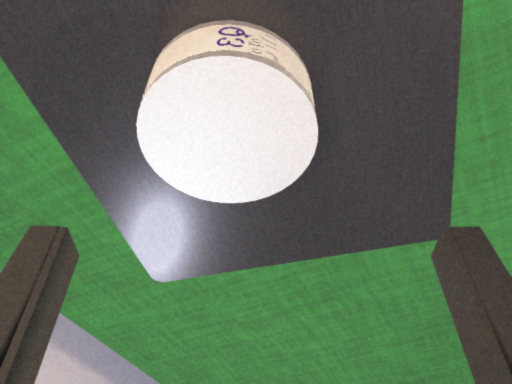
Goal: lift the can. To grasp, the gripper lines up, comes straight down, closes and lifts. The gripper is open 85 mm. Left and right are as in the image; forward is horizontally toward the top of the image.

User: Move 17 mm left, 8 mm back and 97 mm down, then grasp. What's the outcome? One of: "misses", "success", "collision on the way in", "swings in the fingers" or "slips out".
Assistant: misses

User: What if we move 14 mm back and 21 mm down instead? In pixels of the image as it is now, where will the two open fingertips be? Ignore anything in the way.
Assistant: (107, 218) and (401, 219)

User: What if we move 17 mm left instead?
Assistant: (2, 240) and (363, 241)
